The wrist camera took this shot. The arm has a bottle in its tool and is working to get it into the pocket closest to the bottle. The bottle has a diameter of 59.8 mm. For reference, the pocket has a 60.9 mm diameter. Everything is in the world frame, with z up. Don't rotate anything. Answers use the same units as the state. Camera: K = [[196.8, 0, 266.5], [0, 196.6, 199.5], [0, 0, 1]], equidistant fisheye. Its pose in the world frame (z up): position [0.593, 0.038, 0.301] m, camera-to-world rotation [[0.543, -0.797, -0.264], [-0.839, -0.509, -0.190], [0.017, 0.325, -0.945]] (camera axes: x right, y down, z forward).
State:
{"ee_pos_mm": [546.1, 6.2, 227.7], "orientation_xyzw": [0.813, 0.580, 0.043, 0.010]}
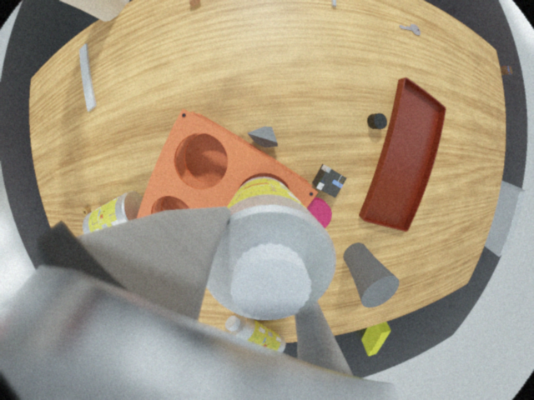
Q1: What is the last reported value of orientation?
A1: [0.813, 0.580, 0.043, 0.010]
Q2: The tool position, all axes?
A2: [546.1, 6.2, 227.7]
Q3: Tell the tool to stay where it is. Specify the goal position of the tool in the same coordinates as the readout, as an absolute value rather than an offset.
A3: [546.1, 6.2, 227.7]
